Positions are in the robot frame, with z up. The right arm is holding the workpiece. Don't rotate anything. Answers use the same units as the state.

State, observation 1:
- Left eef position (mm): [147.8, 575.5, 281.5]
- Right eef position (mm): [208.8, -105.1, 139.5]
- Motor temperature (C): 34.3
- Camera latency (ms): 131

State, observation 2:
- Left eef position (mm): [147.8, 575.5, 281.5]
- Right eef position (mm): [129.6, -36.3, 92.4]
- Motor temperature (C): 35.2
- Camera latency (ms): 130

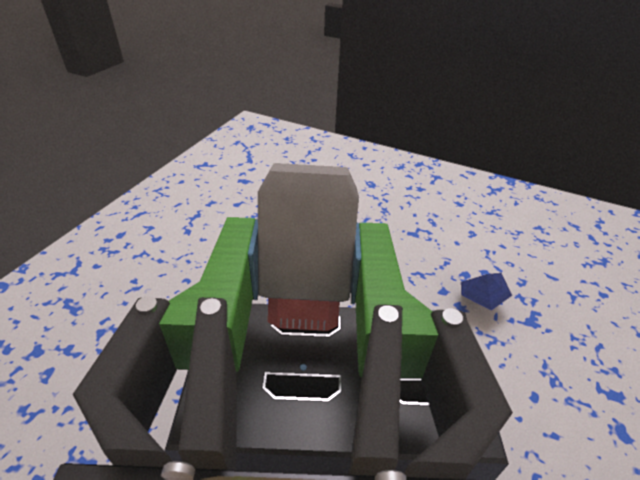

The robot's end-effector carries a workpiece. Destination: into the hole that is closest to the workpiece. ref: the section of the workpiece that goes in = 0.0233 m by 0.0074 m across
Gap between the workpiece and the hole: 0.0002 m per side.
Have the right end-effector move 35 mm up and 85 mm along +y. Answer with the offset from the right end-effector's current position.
[0.0, 85.0, 35.0]
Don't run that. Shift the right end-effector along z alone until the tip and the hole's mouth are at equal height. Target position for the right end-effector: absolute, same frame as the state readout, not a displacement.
[129.6, -36.3, 82.6]
